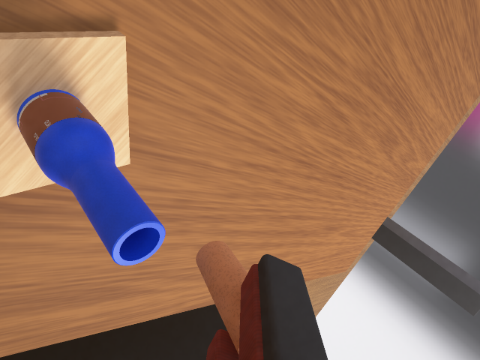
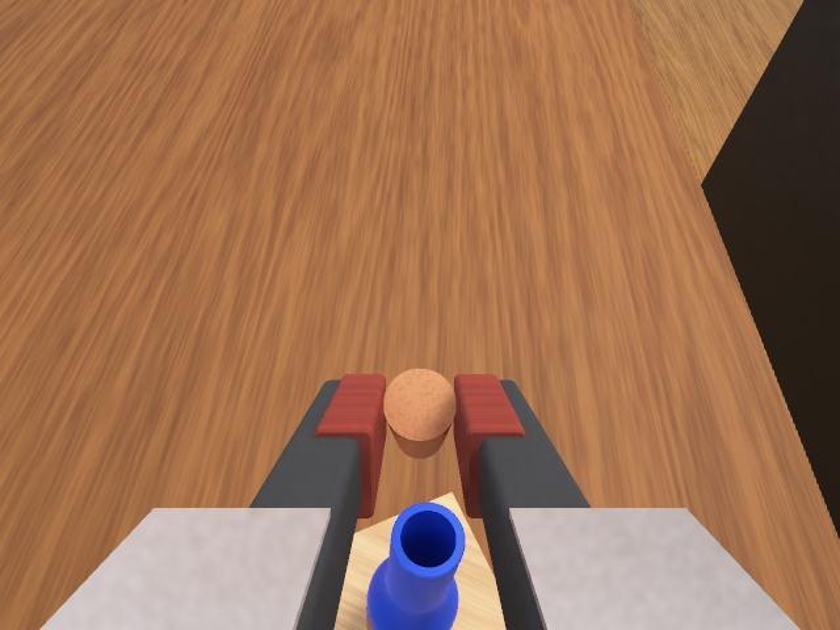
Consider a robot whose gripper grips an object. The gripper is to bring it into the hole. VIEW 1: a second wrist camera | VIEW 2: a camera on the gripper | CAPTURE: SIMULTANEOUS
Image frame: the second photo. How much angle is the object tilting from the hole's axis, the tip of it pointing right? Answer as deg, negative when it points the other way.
0

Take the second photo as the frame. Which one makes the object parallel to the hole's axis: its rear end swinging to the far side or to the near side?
far side

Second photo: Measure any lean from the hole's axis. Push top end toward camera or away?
away

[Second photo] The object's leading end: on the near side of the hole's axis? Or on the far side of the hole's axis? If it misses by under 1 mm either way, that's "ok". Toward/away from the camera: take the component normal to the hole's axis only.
far side

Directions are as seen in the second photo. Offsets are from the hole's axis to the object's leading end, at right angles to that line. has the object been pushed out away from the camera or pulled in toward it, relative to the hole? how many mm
pushed out away from the camera, 24.9 mm

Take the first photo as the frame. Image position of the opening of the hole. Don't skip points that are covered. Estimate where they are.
(140, 244)

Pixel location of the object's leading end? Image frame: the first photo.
(212, 255)

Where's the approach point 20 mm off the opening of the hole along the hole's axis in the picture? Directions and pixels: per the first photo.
(166, 282)

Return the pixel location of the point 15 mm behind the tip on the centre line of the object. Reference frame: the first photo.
(226, 279)

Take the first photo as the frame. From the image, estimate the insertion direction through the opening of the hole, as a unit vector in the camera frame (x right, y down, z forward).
[-0.62, -0.55, 0.57]

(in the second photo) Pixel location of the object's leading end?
(420, 434)

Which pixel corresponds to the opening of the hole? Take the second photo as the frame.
(428, 538)

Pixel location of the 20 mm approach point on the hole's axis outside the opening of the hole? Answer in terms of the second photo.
(435, 513)

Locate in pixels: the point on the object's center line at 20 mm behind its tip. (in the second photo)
(420, 422)

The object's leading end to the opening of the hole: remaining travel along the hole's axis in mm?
13.6 mm

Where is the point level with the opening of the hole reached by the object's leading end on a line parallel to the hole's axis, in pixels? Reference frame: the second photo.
(416, 454)

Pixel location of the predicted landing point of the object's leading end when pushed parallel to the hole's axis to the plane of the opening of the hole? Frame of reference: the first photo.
(194, 234)

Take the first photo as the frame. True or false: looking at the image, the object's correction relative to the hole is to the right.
False

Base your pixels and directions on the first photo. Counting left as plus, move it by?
19.2 mm

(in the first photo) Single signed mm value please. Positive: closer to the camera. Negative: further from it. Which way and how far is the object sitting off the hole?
-18.0

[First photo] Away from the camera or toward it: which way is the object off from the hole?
away
